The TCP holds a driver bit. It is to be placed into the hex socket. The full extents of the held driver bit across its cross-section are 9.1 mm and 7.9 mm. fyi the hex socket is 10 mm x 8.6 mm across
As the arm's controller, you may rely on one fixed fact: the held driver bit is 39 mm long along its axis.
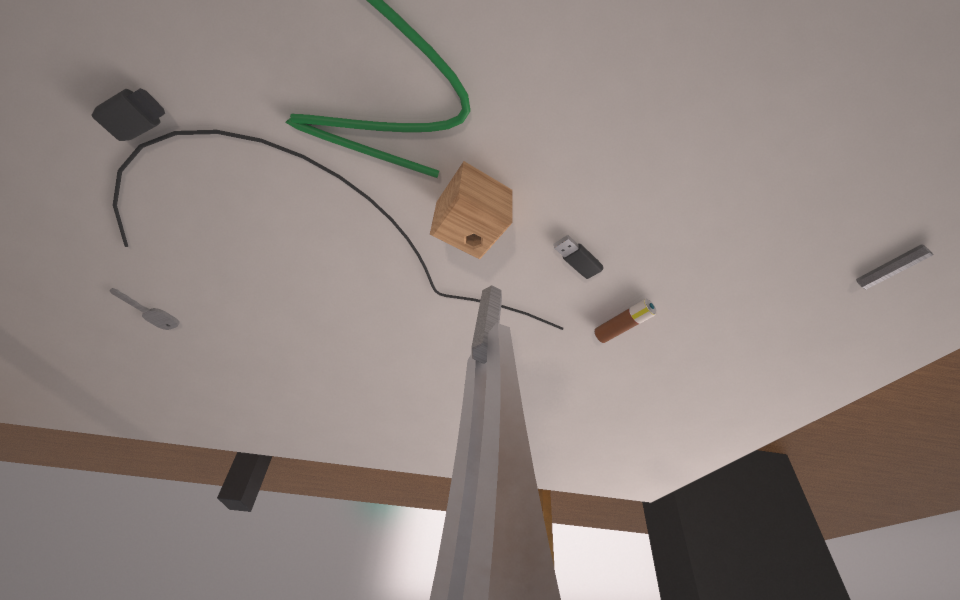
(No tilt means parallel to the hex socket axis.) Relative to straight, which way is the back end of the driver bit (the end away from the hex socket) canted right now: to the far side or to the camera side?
Camera side

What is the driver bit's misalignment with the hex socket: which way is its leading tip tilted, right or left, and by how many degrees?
Right, 4 degrees

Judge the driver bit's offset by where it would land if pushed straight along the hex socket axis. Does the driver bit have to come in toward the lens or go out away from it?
out

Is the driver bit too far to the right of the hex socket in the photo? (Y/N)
Y

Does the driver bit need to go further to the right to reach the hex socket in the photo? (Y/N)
N
